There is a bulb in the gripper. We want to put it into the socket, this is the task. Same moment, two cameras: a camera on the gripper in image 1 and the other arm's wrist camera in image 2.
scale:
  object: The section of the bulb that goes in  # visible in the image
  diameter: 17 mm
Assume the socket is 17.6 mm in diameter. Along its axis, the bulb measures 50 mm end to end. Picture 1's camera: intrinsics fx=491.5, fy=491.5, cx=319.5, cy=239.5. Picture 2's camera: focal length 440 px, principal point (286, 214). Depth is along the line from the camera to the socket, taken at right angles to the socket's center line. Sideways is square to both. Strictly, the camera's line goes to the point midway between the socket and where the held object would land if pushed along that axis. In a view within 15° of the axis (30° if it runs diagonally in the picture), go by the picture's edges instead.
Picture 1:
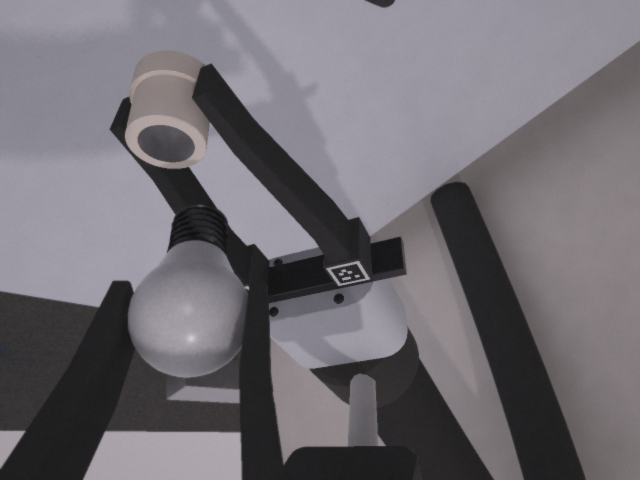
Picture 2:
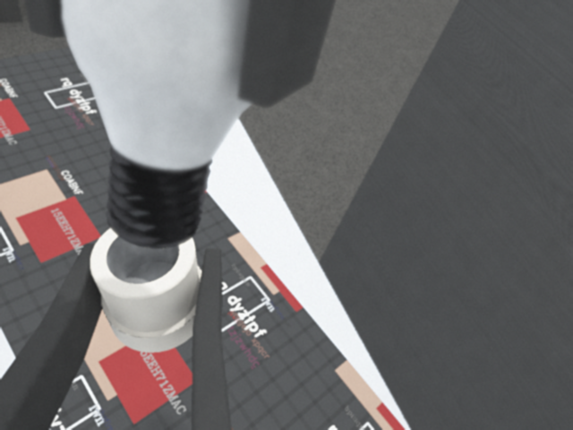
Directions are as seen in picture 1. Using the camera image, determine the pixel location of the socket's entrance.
(166, 144)
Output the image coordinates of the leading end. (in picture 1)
(201, 224)
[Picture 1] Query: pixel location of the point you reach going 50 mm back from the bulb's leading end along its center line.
(186, 364)
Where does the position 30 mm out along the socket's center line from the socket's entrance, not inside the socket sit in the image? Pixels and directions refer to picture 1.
(153, 223)
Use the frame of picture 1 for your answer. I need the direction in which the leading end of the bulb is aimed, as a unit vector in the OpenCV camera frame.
[-0.11, -0.66, 0.74]
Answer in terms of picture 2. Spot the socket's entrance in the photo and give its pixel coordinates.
(143, 253)
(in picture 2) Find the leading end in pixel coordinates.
(154, 221)
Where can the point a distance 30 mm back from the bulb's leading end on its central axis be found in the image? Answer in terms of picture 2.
(173, 64)
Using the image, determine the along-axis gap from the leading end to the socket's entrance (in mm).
26 mm
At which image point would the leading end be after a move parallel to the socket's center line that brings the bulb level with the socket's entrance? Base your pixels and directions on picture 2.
(171, 292)
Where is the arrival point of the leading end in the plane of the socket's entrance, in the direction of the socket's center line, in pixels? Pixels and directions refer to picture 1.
(208, 156)
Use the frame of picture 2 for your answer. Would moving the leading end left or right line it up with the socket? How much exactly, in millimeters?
Left, 4 mm
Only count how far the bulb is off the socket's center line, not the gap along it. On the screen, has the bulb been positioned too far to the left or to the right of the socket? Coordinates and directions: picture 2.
It has been positioned too far to the right.
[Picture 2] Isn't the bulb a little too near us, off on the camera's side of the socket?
Yes
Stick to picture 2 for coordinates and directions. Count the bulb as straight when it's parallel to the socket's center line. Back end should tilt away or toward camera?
toward
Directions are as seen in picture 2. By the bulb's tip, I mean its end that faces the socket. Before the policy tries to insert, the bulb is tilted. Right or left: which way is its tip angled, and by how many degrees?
Left, 16 degrees
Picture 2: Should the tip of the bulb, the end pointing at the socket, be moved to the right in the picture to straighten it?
Yes
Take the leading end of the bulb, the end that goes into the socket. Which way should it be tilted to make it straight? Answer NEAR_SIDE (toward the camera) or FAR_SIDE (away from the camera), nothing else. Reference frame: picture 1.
NEAR_SIDE
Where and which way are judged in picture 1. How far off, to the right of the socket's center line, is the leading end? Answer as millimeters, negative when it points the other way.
13
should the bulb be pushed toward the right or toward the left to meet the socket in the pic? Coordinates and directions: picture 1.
toward the left
